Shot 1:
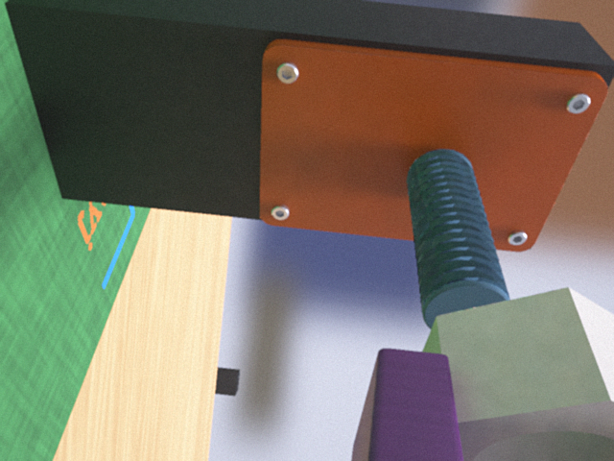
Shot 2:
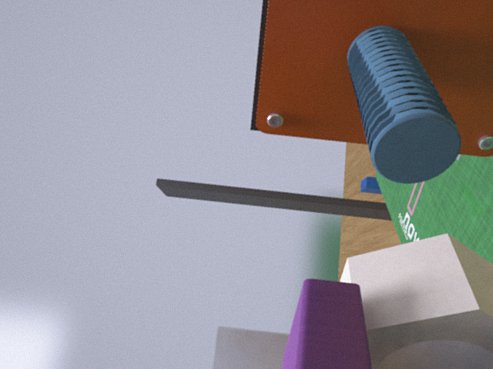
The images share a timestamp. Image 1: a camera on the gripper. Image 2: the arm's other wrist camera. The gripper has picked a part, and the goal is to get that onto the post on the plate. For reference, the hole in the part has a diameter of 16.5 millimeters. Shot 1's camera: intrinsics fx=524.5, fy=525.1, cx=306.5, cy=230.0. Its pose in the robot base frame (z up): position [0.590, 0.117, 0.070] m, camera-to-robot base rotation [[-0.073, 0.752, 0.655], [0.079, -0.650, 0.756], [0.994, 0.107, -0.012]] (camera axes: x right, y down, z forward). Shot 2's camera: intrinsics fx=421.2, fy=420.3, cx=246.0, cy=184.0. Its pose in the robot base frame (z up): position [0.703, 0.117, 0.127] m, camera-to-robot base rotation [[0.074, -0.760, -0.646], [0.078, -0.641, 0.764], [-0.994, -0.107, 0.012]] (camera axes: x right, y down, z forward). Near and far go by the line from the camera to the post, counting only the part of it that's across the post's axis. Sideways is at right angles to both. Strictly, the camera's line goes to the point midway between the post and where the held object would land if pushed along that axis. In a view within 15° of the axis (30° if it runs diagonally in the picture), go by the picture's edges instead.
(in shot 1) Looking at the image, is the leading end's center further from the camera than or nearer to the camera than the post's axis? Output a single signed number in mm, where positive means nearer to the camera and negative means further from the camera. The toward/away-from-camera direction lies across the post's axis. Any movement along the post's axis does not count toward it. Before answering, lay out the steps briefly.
Shot 1: leading end at [520, 357], post at [466, 314]
Shot 2: leading end at [414, 297], post at [416, 152]
Let g be the gap along the axis, d the offset away from shot 1's camera, and s the offset to the right in shot 1
s ≈ 6.1 mm
In shot 1 it looks 6.4 mm out along the axis: 0.77 g + 0.64 d - 0.03 s = 6.4
In shot 2 it looks 22.5 mm out along the axis: 0.62 g - 0.77 d - 0.13 s = 22.5
Solving: g = 20.2 mm, d = -14.0 mm
Answer: 14.0
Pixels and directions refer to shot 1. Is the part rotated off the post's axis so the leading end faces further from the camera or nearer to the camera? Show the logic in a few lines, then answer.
If it were straight, the part would be seen about 55° from end-on
It's seen about 59° from end-on
Its rear end leans 59 - 55 = 4° further from the camera, so its leading end points nearer to the camera
Answer: nearer
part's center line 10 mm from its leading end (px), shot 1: [539, 432]
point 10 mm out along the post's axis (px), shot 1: [475, 361]
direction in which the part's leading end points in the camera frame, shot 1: [0.06, -0.70, 0.71]
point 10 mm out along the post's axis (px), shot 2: [430, 188]
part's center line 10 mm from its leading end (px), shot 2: [429, 351]
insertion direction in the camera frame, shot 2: [0.08, -0.64, 0.76]
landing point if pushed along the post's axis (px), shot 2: [392, 213]
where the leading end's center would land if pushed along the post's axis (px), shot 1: [491, 251]
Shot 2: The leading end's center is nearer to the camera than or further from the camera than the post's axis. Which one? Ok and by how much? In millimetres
13.3 mm further
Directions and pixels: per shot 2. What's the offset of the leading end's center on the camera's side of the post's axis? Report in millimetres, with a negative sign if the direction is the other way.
-13.3
